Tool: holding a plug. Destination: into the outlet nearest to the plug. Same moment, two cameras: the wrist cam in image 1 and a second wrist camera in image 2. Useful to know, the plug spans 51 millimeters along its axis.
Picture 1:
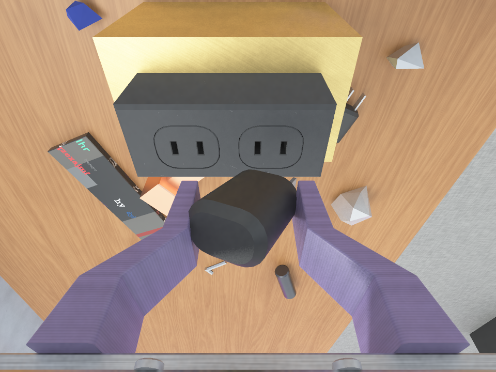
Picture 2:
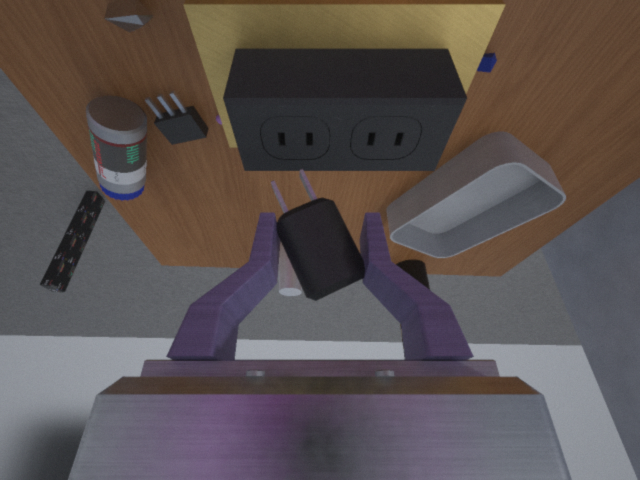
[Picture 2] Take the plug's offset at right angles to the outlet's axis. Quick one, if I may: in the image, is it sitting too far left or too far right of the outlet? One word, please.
left
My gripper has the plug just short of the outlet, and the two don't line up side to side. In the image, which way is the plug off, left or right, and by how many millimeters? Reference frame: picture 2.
Left, 2.7 mm
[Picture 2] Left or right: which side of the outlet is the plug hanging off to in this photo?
left
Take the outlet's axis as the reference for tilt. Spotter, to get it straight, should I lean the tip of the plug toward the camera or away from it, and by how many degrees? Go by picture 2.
Away from the camera, 17°
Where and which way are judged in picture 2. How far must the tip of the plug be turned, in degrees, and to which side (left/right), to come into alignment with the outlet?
28 degrees, right
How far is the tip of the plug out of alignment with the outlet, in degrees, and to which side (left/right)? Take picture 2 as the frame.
28 degrees, left
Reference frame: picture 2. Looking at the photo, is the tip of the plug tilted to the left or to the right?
To the left.
